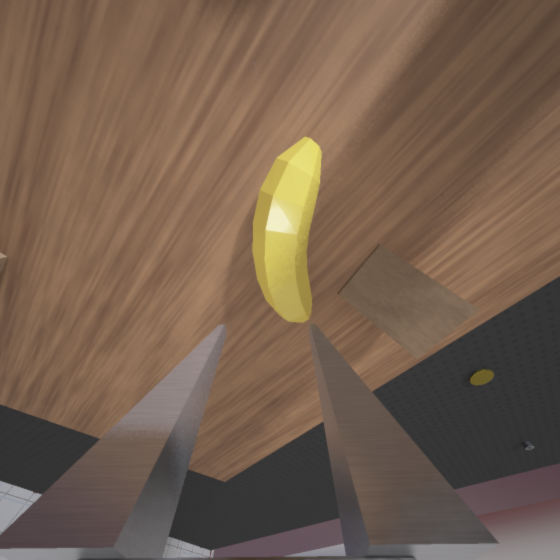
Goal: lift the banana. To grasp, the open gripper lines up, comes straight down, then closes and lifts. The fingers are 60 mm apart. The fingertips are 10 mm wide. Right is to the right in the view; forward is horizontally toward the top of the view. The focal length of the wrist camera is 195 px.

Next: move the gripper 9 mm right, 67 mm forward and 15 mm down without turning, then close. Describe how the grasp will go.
It's held firmly, and lifts cleanly.

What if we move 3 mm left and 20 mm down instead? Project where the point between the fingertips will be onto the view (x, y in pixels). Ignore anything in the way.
(264, 312)
